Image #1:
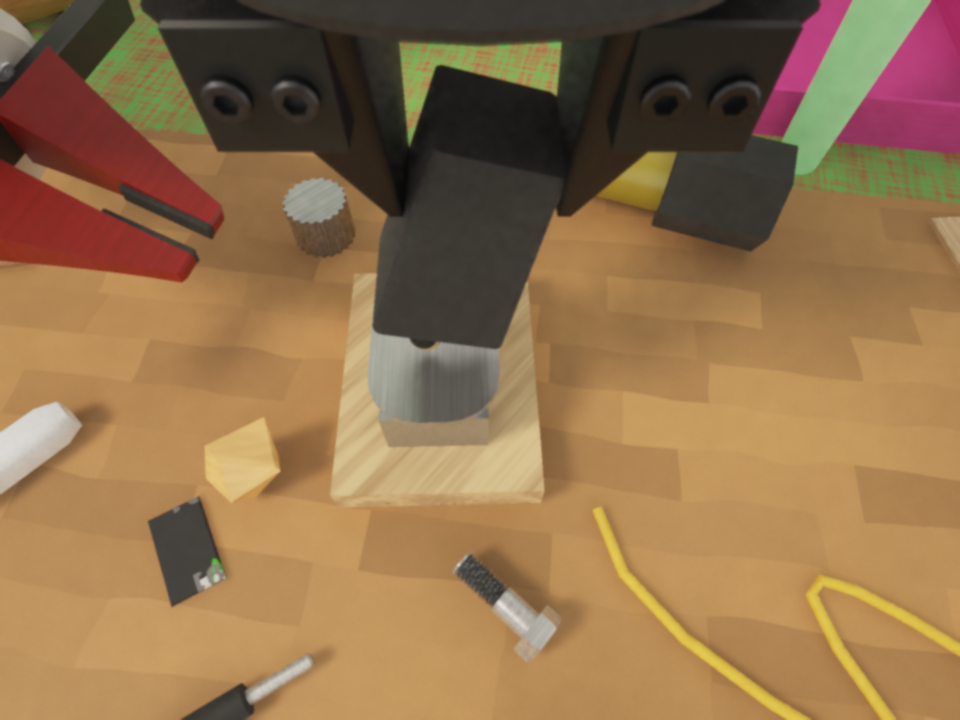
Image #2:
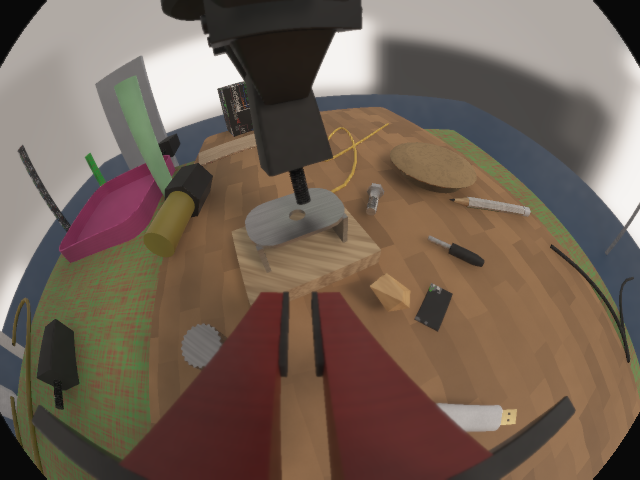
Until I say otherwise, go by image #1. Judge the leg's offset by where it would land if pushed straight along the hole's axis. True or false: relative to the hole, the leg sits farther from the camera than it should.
False
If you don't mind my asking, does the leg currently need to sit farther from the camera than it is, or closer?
farther
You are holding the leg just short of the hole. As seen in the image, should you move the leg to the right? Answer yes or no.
Yes
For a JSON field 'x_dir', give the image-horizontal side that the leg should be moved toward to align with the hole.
right
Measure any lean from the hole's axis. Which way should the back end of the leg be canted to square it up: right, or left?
It should be canted left.
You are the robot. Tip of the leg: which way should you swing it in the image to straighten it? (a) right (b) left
a
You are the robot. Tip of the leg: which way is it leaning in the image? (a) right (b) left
b
